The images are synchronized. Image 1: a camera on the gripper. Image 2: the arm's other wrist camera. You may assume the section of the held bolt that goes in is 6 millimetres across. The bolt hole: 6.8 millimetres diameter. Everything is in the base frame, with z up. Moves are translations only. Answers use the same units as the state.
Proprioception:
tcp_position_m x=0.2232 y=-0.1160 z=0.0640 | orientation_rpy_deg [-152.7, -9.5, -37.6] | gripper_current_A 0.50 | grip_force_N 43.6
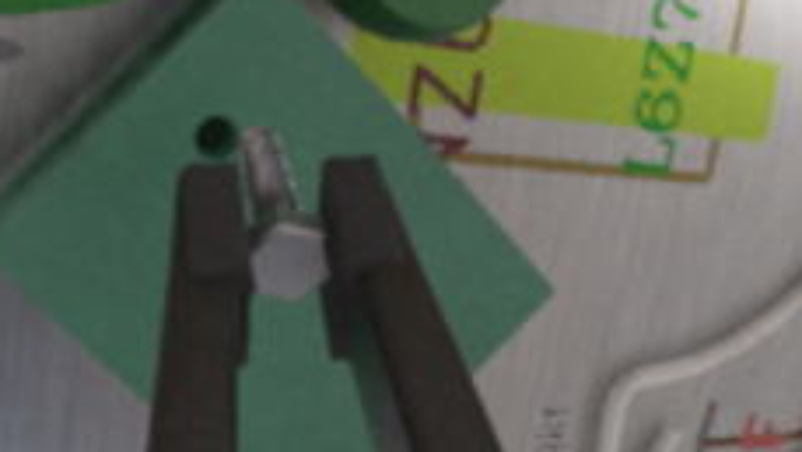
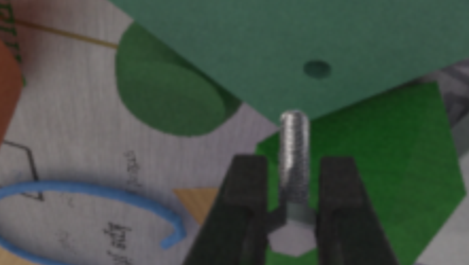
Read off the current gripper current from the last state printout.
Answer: 0.50 A
